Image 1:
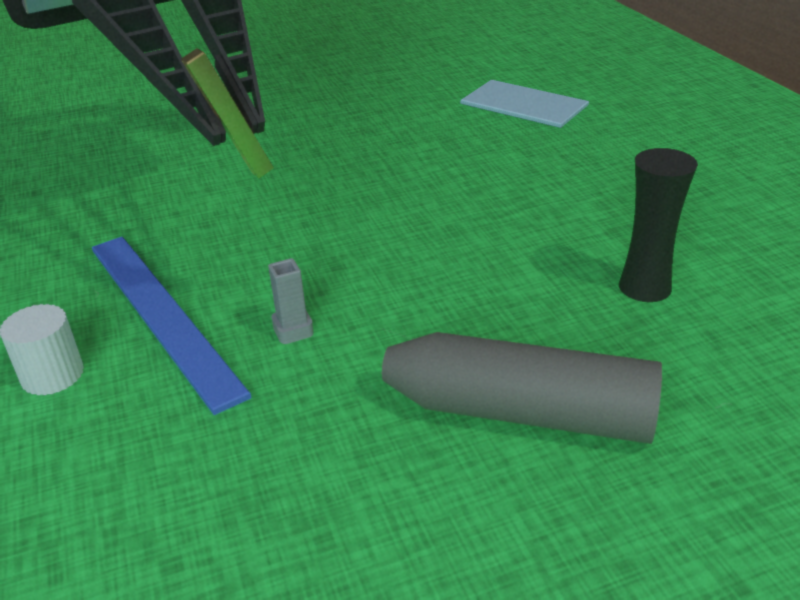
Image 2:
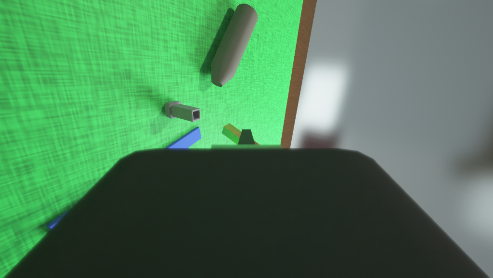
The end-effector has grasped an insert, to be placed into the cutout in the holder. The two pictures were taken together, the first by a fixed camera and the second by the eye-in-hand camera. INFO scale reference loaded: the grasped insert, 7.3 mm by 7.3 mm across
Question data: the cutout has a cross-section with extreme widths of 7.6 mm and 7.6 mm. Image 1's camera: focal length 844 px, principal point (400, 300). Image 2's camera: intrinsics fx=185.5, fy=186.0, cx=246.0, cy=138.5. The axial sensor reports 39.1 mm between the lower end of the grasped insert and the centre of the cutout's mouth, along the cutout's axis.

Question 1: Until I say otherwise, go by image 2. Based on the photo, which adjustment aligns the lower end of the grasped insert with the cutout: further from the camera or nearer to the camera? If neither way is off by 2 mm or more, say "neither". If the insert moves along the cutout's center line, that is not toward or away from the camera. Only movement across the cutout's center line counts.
Further
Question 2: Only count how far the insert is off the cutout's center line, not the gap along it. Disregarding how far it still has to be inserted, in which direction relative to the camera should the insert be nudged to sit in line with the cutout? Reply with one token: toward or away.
away
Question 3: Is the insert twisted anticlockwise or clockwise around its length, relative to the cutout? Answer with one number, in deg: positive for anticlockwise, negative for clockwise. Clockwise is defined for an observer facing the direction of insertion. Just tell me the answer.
+8
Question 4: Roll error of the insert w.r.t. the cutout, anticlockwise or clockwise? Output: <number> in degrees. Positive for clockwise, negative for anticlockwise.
-8
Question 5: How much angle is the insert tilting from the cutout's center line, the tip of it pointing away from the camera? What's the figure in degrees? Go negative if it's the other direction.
-7
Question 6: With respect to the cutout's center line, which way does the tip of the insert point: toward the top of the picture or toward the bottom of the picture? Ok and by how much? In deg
19 degrees up
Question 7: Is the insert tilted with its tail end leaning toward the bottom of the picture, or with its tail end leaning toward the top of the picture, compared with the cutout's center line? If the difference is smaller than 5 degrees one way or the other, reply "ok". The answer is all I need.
Down
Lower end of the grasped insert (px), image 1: (263, 170)
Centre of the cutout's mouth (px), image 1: (284, 267)
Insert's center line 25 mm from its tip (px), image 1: (231, 118)
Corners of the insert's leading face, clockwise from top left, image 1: (253, 173), (266, 163), (273, 168), (259, 178)
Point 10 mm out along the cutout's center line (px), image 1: (281, 246)
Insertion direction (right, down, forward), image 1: [0.04, 0.80, 0.60]
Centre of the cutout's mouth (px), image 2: (196, 115)
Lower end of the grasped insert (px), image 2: (225, 127)
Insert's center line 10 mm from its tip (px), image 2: (235, 135)
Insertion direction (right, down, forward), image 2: [-0.87, -0.24, 0.43]
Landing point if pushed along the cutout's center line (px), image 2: (188, 118)
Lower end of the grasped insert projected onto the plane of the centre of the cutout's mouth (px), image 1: (275, 255)
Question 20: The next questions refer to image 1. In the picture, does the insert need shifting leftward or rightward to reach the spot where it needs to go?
It needs shifting rightward.
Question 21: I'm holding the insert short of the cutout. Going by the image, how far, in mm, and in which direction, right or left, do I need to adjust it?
3 mm, right
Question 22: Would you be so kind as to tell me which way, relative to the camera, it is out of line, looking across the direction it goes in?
Away from the camera
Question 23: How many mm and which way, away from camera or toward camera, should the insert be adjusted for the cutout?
10 mm toward the camera.
